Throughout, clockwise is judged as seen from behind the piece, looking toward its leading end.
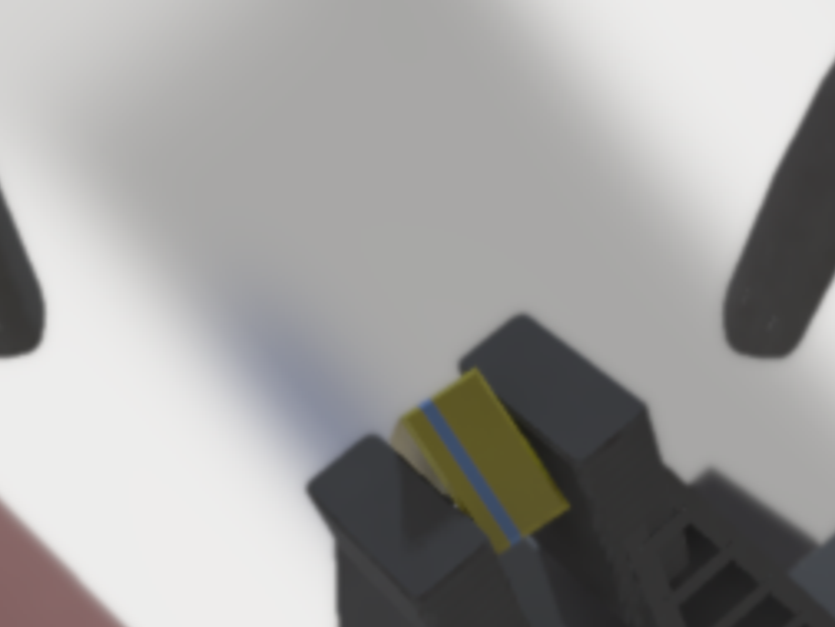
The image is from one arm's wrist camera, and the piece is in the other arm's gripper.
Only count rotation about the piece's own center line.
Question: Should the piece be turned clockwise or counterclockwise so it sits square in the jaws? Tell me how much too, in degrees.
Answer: Clockwise, 6.0°
